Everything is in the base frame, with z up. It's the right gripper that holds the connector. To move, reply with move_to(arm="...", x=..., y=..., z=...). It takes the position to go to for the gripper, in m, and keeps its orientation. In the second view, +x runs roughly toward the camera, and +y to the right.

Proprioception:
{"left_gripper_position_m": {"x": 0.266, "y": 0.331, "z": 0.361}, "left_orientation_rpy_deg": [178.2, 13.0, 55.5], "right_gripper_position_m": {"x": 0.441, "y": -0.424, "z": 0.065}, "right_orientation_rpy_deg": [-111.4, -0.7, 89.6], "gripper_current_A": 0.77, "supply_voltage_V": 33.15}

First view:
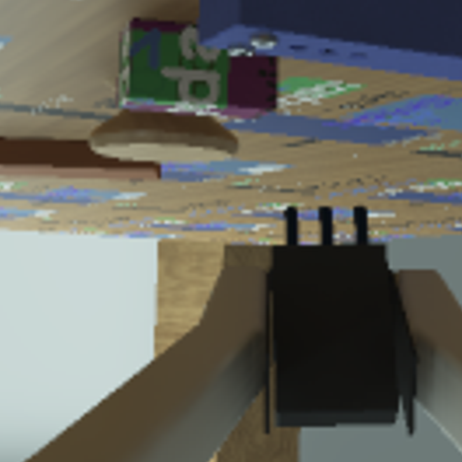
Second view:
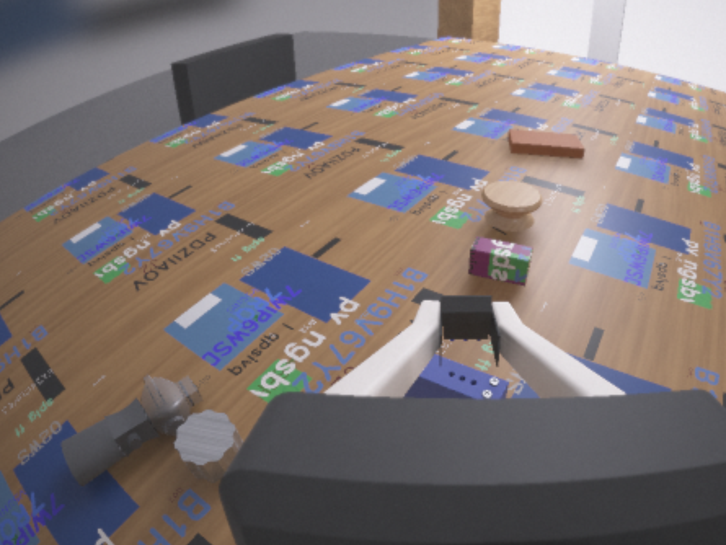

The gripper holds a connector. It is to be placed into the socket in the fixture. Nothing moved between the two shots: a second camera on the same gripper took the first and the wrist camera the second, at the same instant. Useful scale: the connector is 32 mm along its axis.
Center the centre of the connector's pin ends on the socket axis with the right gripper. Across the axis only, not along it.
move_to(arm="right", x=0.441, y=-0.424, z=0.065)

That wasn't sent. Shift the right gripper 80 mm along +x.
move_to(arm="right", x=0.521, y=-0.424, z=0.065)
